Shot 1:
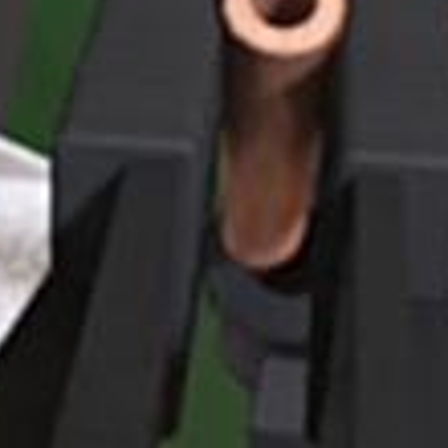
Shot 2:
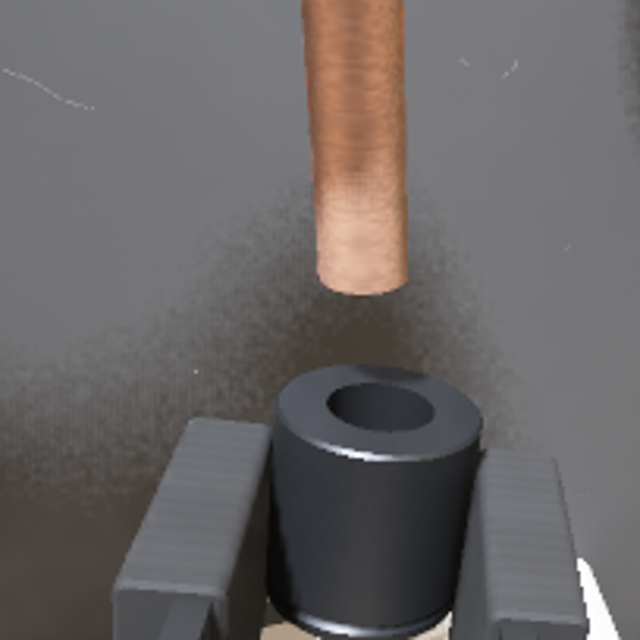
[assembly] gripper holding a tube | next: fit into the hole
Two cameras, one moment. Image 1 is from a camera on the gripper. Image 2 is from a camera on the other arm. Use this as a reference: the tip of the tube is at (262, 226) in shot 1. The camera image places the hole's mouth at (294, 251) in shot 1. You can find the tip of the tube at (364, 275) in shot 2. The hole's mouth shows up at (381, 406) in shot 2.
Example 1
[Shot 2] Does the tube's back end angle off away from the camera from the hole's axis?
no
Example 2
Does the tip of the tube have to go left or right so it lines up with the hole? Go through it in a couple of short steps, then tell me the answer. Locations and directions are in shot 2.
Leading end at (364, 275), hole at (381, 406)
Gap along the axis ≈ 13.0 mm
Pushed straight in, it lands at (353, 391)
Its miss has a component of 28.9 px left
Scale that way ≈ 9.68 px/mm
Offset = 28.9 / 9.68 = 3.0 mm
Answer: right
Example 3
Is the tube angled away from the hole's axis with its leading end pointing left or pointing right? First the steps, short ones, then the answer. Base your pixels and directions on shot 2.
Leading end at (364, 275)
20 mm back along its center line: (355, 68)
If it were straight, that would be at (383, 66)
The difference has a component of 26.9 px left
At about 11.34 px/mm, that's 26.9 / 11.34 = 2.4 mm
Its back end leans asin(2.4 / 20) = 7° that way, so its leading end points right
Answer: right
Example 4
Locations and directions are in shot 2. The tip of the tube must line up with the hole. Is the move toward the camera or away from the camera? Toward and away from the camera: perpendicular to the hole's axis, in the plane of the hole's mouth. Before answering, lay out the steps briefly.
Shot 2: leading end at (364, 275), hole at (381, 406)
Shot 1: leading end at (262, 226), hole at (294, 251)
Let g be the gap along the axis, d the offset away from shot 2's camera, and s the offset to the right in shot 2
s ≈ -3.0 mm
In shot 2 it looks 12.8 mm out along the axis: 0.9 g + 0.45 d + 0.01 s = 12.8
In shot 1 it looks -3.4 mm across the axis (right is positive): -0.98 d + 0.22 s = -3.4
Solving: g = 12.9 mm, d = 2.8 mm
Answer: toward
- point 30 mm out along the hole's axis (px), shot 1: (290, 133)
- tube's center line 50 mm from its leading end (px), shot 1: (280, 44)
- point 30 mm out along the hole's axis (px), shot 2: (412, 111)
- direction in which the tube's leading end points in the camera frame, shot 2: [-0.06, 0.83, 0.56]
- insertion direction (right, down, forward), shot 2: [-0.17, 0.87, 0.47]
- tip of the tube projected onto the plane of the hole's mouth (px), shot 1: (265, 272)
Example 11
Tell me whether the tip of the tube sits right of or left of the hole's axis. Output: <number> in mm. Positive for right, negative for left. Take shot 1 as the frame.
-3.5
